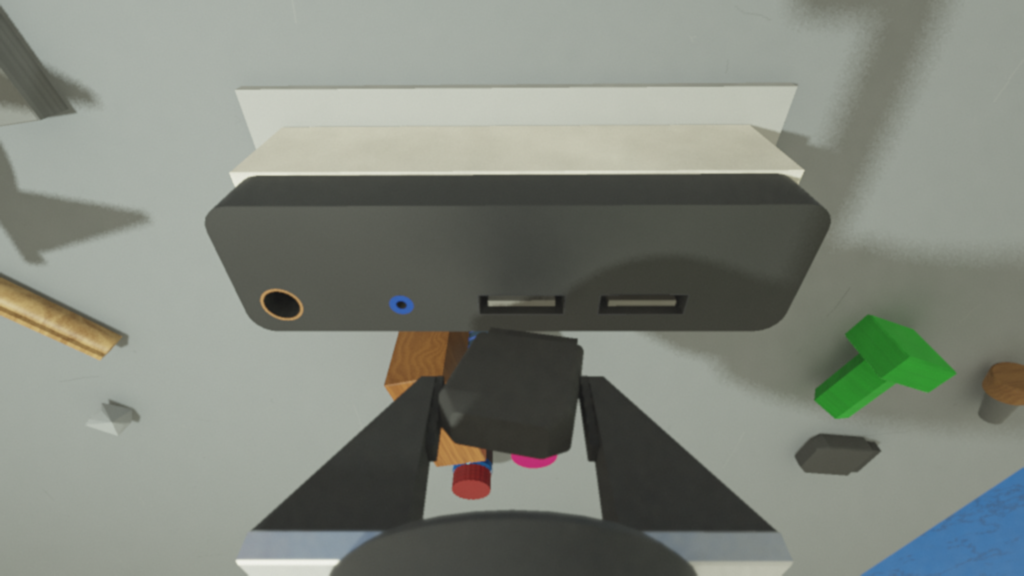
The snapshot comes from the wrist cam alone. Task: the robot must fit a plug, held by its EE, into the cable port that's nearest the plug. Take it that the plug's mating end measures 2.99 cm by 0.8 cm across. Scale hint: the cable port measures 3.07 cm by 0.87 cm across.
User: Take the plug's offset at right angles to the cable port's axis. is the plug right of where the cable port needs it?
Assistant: yes
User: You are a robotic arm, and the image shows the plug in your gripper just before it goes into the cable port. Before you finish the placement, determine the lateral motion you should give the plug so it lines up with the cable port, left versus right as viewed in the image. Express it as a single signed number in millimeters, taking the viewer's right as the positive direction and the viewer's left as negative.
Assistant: -3.5 mm
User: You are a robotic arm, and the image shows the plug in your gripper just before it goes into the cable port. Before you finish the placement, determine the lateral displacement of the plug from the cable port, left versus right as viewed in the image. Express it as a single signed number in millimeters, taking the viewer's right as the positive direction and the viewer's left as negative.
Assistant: +3.5 mm
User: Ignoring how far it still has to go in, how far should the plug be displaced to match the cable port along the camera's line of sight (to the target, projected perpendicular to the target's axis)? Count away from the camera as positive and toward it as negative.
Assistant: -5.5 mm
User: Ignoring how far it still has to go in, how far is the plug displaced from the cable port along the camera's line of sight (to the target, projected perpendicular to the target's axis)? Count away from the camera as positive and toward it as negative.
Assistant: +5.5 mm
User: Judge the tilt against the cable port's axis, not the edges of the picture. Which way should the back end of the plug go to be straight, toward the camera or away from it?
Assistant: Away from the camera, by 17°.
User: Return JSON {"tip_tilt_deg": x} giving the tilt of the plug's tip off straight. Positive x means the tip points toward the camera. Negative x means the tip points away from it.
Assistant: {"tip_tilt_deg": -17}
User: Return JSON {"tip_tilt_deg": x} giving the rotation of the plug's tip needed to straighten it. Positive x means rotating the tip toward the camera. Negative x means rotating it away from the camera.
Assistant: {"tip_tilt_deg": 17}
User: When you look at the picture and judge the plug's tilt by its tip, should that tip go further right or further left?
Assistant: The tip should go further left.
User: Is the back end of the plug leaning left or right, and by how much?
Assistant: Left, 12°
